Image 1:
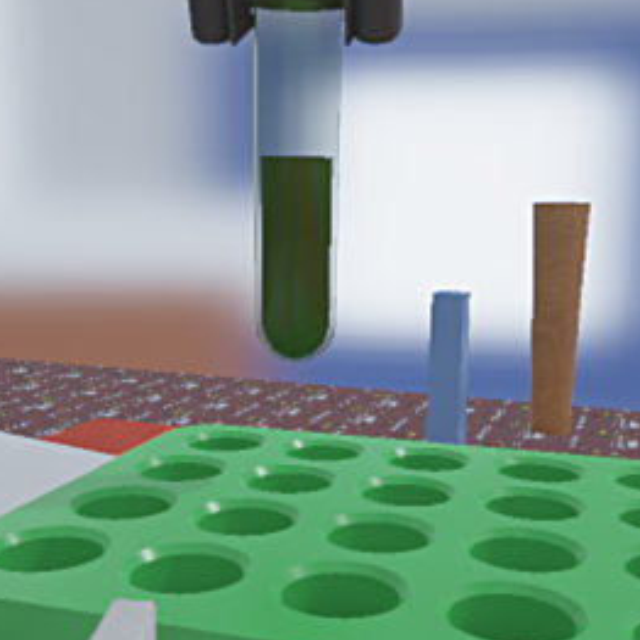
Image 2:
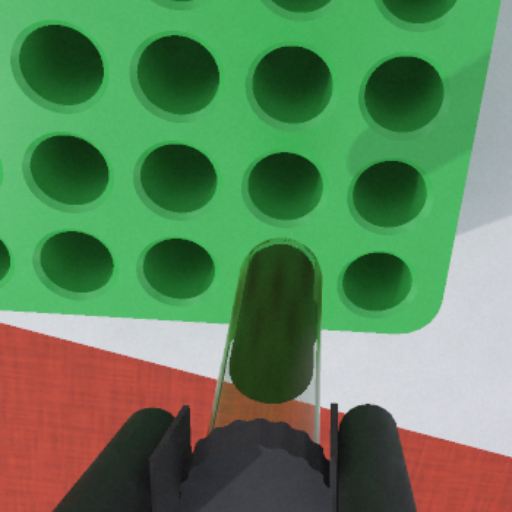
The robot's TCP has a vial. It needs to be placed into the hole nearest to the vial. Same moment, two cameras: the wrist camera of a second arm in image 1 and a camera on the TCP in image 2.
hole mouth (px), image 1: (288, 478)
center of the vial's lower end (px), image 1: (295, 360)
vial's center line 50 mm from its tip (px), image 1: (297, 141)
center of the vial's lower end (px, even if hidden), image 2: (283, 260)
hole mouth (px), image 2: (285, 189)
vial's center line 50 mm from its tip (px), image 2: (269, 379)
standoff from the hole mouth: 27.1 mm
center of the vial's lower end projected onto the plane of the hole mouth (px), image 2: (285, 207)
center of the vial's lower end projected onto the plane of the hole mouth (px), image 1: (294, 472)
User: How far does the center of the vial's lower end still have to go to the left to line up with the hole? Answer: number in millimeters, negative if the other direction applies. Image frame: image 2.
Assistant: 0.2
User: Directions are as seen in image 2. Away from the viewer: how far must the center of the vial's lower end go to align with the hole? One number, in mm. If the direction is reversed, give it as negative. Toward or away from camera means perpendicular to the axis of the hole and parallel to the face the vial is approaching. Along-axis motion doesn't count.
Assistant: -5.2
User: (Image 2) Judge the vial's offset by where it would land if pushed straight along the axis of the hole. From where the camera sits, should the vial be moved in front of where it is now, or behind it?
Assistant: in front
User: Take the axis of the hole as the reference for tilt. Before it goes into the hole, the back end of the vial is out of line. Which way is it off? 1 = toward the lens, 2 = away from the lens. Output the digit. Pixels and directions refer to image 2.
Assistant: 1
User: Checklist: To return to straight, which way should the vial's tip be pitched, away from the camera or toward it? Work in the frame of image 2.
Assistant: The tip should be pitched 5.3° toward the camera.
